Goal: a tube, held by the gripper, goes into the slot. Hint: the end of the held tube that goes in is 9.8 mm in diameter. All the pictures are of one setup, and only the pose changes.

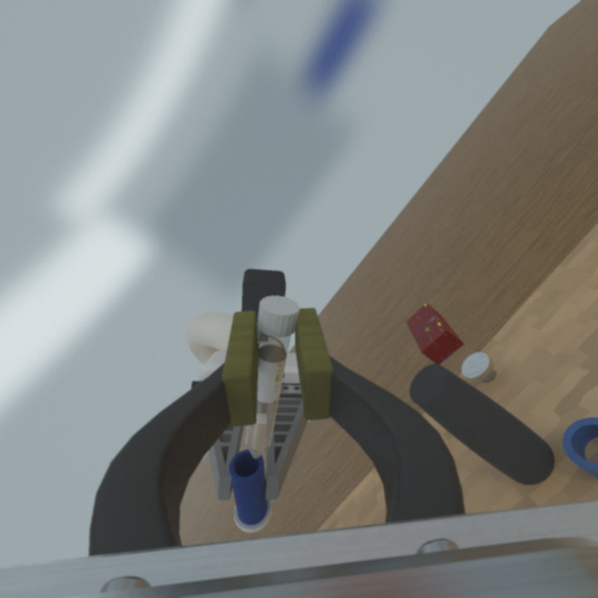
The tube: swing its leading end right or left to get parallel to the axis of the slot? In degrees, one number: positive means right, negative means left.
+10
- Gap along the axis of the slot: 4 mm

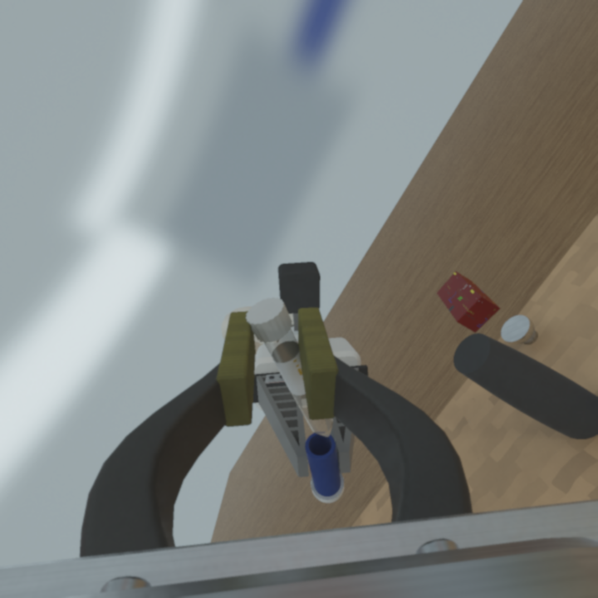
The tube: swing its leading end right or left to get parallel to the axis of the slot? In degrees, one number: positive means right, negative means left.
-10
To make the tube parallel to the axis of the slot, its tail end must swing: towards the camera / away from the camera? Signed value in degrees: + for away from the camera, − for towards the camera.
+3
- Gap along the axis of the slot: 13 mm

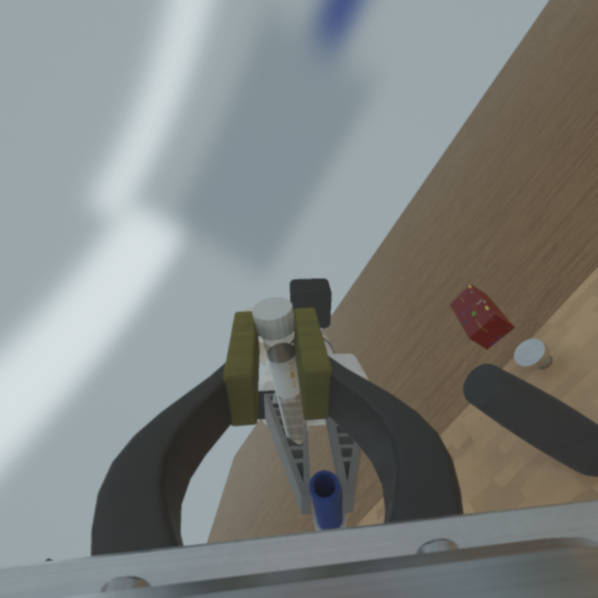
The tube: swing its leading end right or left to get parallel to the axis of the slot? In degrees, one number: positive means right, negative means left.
+1
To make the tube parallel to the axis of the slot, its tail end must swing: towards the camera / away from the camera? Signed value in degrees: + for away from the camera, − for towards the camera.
+1
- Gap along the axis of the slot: 29 mm

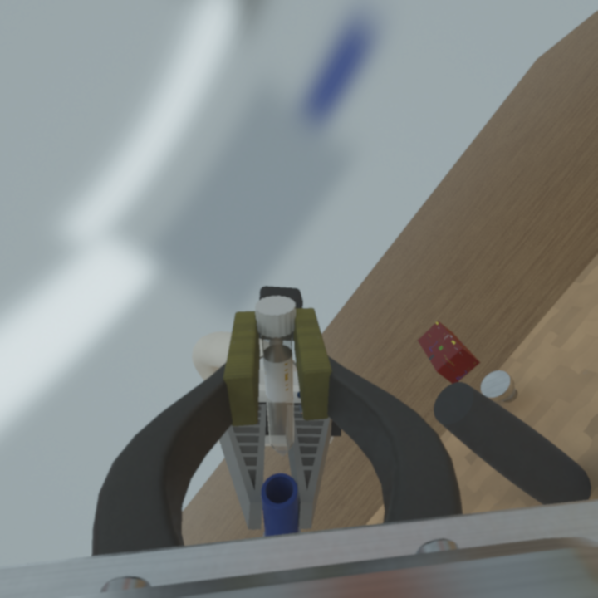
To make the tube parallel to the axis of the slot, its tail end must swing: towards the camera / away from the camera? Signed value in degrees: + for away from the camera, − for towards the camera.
+4
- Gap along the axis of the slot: 5 mm

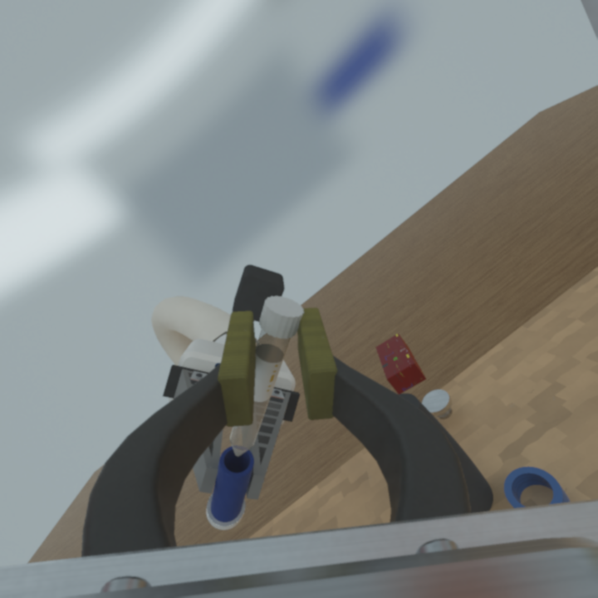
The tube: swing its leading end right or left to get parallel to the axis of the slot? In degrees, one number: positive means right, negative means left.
+3
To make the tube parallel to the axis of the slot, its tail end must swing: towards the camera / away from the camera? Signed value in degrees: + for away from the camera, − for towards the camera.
0
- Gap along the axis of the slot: 4 mm

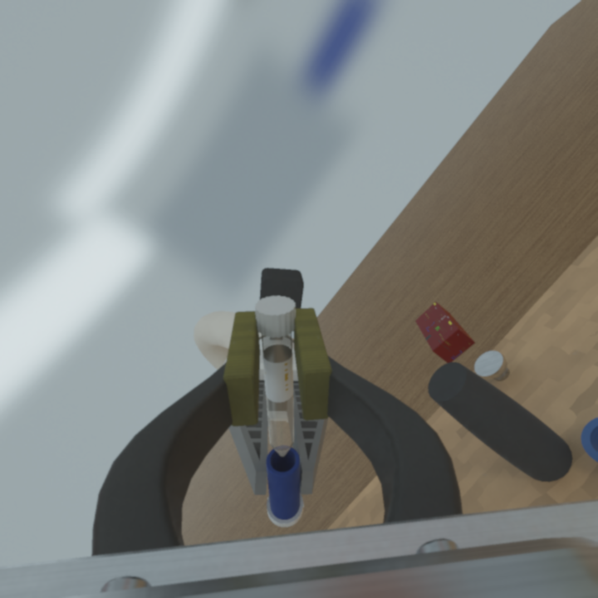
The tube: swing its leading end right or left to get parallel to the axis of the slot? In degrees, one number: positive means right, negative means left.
0
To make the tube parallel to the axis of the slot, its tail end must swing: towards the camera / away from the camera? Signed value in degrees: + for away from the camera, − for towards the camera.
0
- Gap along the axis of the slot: 4 mm

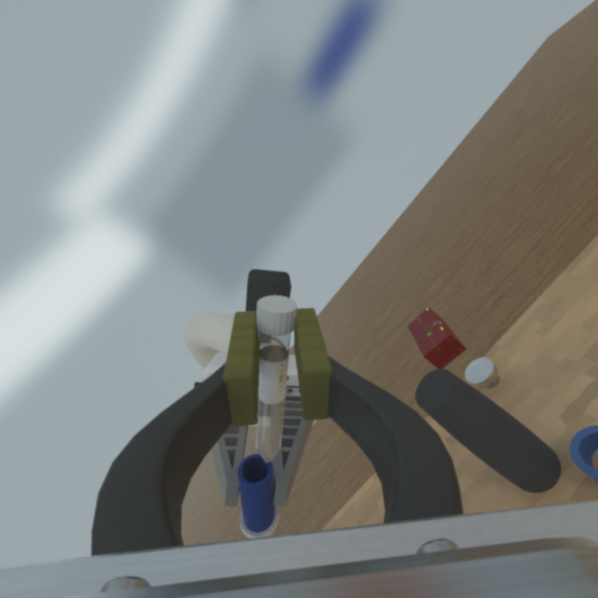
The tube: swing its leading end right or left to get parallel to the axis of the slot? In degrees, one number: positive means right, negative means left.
+5
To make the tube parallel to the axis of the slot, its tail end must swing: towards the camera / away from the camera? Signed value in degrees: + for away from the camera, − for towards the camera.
-2
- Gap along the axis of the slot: 2 mm

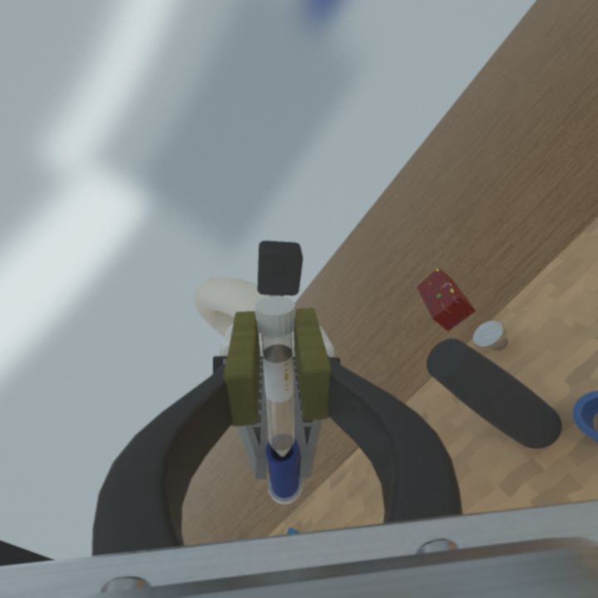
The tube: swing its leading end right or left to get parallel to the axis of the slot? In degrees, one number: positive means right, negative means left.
+1
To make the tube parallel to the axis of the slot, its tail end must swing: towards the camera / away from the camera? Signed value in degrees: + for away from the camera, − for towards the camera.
-8
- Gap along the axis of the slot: 3 mm
